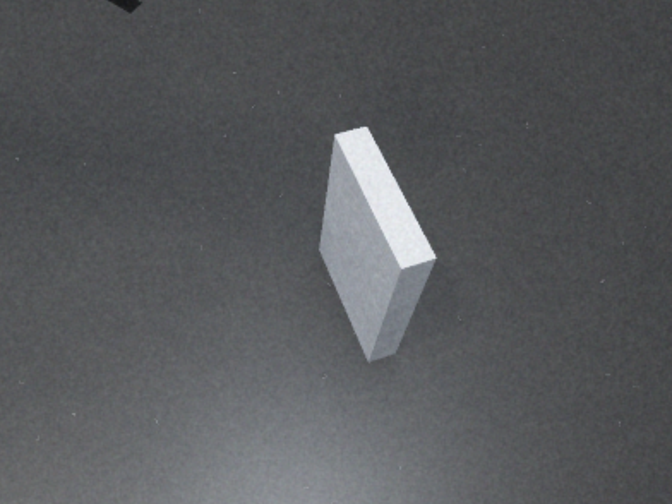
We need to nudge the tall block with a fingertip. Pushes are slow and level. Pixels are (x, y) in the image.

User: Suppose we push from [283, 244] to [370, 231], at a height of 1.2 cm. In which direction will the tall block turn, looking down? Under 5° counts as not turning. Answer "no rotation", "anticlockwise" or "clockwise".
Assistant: clockwise
